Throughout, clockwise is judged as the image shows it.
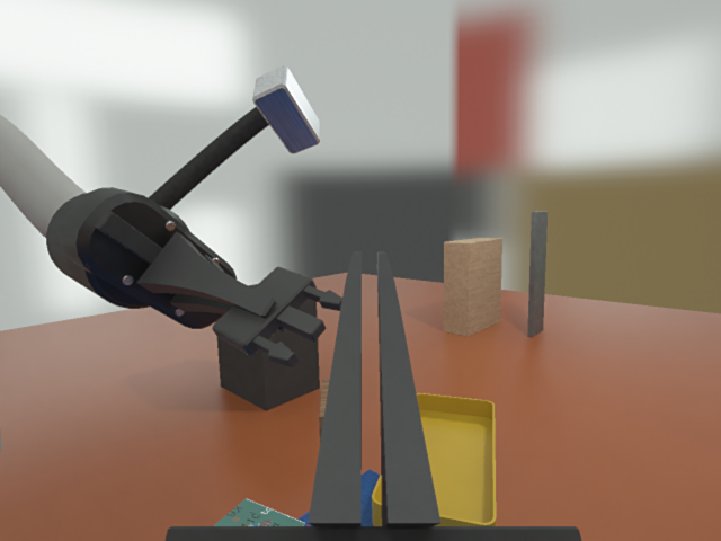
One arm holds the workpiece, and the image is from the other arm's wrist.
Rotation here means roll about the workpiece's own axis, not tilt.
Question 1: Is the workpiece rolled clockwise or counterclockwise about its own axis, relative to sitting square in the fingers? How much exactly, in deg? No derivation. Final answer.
17° clockwise
